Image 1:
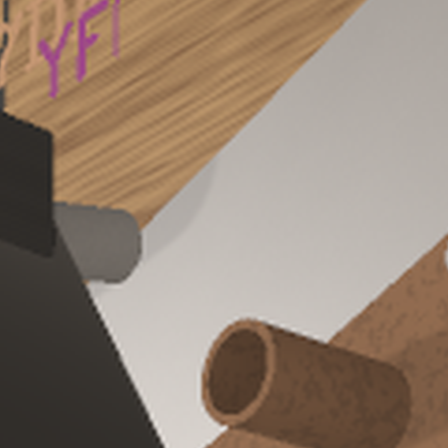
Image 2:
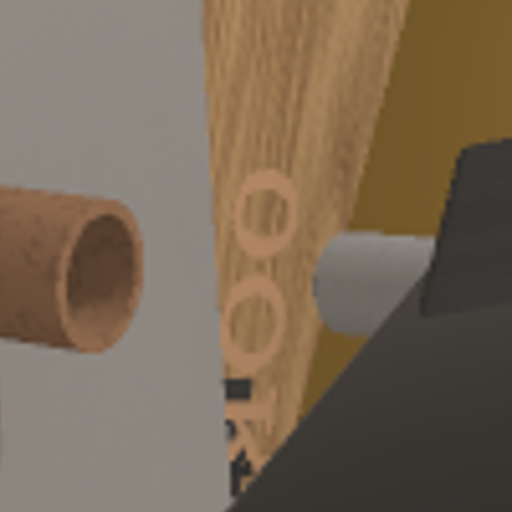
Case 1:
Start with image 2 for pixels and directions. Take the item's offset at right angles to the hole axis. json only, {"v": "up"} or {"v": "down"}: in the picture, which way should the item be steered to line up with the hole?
{"v": "down"}
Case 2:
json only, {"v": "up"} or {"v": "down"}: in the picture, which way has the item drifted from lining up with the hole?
{"v": "up"}
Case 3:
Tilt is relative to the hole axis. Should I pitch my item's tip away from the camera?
No.
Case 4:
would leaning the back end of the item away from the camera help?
yes
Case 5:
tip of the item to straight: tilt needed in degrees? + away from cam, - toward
-11°
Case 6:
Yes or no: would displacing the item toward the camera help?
Yes
